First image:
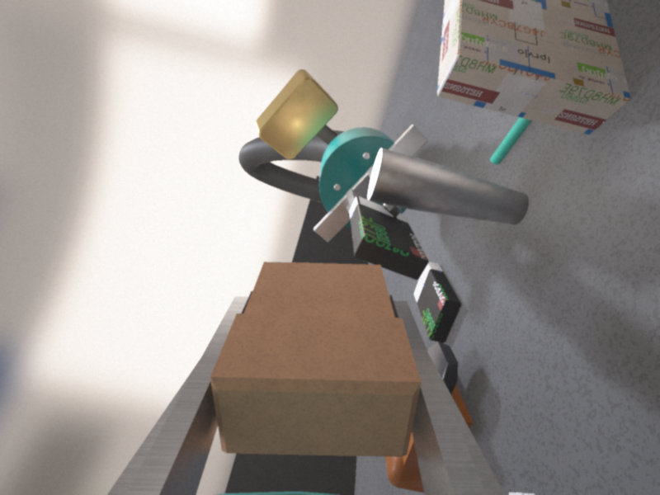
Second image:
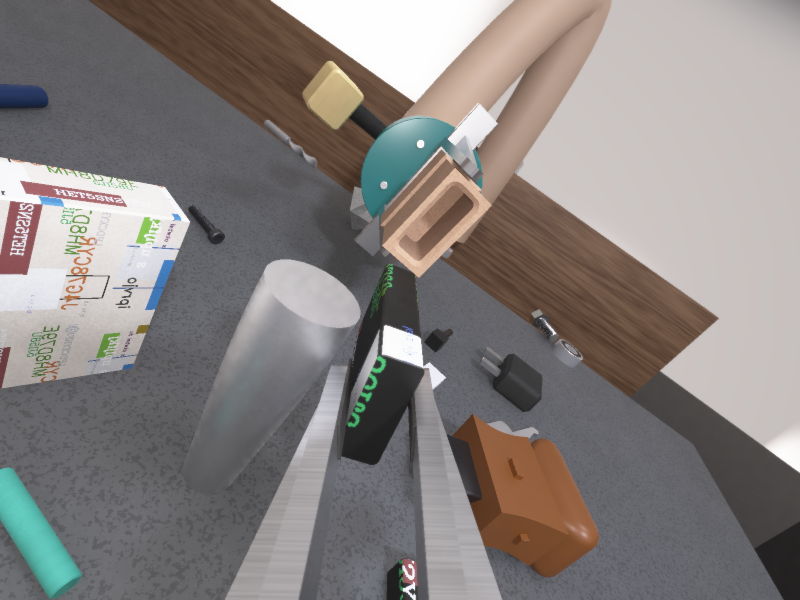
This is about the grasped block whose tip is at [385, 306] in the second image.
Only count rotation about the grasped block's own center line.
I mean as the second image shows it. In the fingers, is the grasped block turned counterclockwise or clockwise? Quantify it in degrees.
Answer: Clockwise, 19.7 degrees
